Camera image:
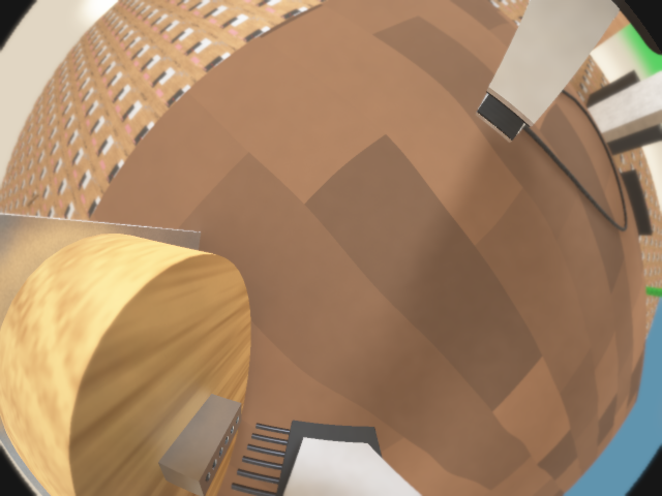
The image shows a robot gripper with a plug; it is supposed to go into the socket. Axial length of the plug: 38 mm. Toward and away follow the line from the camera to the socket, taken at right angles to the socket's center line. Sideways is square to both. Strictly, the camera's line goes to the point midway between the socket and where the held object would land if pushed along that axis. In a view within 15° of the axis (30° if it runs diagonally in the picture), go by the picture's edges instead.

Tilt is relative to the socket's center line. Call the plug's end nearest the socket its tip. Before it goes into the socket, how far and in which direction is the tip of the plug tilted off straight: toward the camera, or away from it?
1.9° away from the camera
